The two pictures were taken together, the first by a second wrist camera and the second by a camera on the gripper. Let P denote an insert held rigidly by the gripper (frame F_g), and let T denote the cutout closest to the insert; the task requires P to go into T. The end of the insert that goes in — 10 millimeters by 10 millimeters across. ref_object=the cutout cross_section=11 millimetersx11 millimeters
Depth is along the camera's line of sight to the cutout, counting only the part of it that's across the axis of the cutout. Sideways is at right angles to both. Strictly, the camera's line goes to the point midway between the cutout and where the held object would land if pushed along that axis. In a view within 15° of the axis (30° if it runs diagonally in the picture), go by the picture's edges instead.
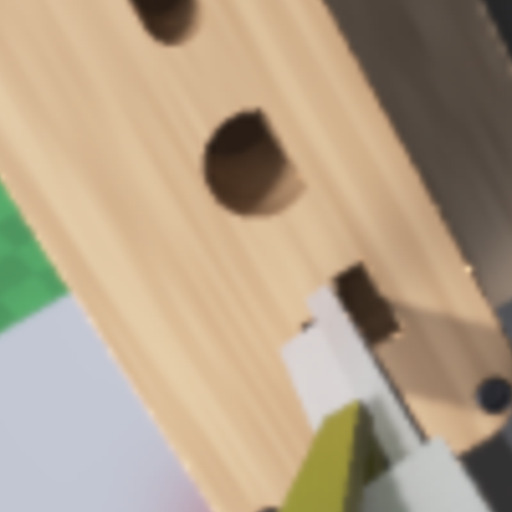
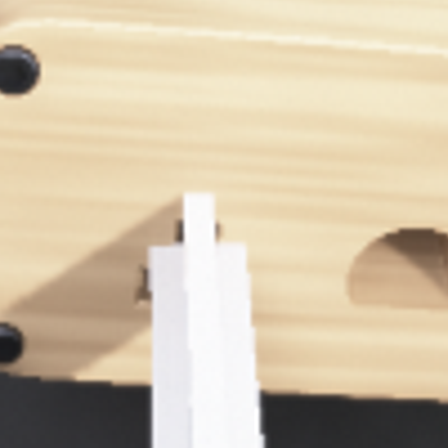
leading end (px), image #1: [317, 335]
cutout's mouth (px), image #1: [346, 317]
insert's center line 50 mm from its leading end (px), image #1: [397, 491]
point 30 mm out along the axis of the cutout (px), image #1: [394, 397]
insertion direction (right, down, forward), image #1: [-0.18, -0.22, 0.96]
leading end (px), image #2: [197, 233]
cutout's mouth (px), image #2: [193, 266]
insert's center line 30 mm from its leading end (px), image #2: [207, 426]
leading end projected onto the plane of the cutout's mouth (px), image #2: [197, 232]
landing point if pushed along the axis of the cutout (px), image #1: [316, 335]

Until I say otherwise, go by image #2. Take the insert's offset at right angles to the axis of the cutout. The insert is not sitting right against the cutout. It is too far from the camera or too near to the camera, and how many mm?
Too near to the camera, by 4.5 mm.

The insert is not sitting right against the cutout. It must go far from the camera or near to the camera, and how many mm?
Far from the camera, by 4.5 mm.

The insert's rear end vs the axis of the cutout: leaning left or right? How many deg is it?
0.0°

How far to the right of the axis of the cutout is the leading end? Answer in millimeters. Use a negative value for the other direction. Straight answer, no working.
0.6

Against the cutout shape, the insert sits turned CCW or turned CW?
CCW

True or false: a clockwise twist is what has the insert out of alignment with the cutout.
False

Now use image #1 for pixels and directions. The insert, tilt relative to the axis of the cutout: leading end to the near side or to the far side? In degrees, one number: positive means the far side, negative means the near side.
0.0

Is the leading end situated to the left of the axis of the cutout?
yes
